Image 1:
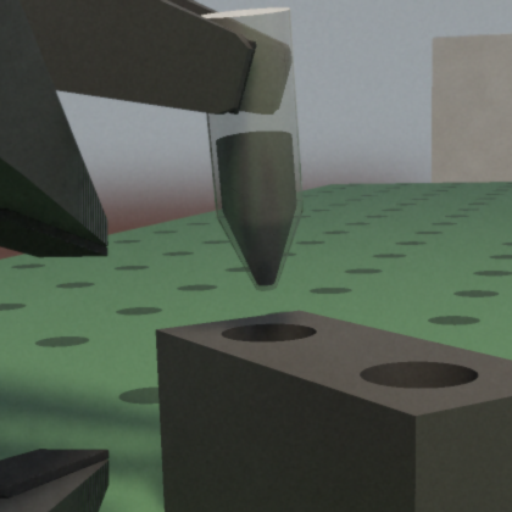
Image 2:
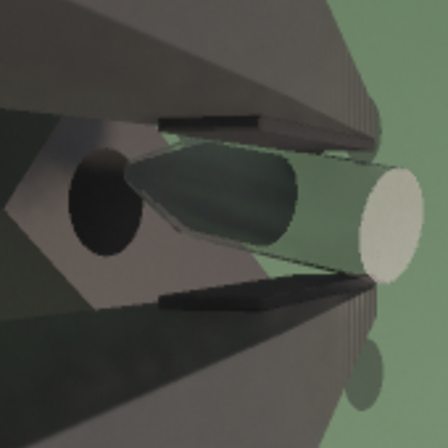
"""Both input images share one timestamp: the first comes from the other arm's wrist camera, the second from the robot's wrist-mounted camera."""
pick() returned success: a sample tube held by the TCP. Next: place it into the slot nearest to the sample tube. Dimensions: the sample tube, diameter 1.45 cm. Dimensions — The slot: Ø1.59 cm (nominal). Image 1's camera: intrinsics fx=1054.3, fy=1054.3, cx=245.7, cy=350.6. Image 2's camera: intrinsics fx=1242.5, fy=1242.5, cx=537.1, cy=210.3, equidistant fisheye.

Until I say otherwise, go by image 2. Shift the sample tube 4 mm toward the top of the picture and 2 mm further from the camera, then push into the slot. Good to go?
No. That move goes the wrong way. Swing the sample tube's rear end 9.9 deg toward the top of the picture, pivoting on its leading end. Shift the sample tube 4 mm toward the bottom of the picture and 2 mm further from the camera. Then slide it straight in.

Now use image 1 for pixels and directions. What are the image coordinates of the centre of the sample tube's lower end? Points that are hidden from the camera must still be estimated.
[266, 287]

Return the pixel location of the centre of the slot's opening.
[268, 332]

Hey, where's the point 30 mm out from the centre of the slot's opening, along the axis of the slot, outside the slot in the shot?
[263, 148]

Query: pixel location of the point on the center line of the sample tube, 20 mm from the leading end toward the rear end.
[256, 170]

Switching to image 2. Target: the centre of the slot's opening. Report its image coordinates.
[106, 202]

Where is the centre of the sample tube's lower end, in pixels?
[132, 171]

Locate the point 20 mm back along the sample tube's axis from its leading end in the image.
[238, 194]

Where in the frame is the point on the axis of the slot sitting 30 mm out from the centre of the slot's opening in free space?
[266, 200]

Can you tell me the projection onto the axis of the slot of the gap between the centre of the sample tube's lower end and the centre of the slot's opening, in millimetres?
7

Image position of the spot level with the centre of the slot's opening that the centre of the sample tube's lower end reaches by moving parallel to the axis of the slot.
[98, 172]

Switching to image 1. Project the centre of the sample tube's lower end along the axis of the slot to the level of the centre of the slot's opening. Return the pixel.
[267, 327]

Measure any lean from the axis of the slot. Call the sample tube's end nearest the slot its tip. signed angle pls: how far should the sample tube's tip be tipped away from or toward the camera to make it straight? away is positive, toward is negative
-9.4°

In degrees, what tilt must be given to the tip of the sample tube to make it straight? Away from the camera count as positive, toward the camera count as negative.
-9.4°
